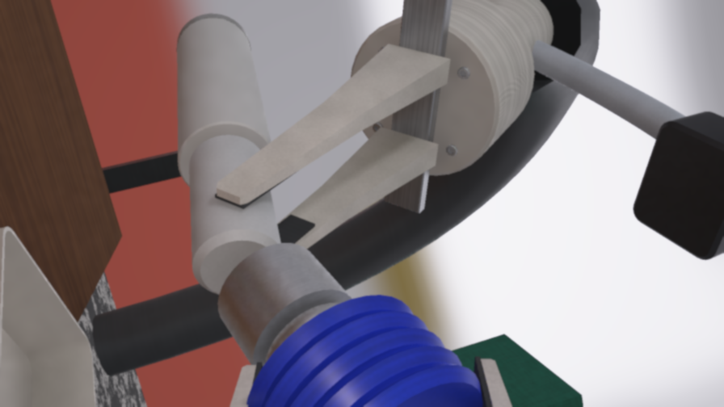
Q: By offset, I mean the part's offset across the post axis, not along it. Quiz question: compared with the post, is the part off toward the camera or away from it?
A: Away from it
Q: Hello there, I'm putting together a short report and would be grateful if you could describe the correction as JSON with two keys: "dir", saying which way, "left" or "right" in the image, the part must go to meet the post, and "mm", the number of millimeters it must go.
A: {"dir": "left", "mm": 6.8}
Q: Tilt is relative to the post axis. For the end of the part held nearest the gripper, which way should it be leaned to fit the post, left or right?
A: left
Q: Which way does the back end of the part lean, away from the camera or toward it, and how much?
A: Toward the camera, 2 degrees.
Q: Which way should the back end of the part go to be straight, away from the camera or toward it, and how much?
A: Away from the camera, 2 degrees.
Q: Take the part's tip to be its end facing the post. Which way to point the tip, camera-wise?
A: Toward the camera.
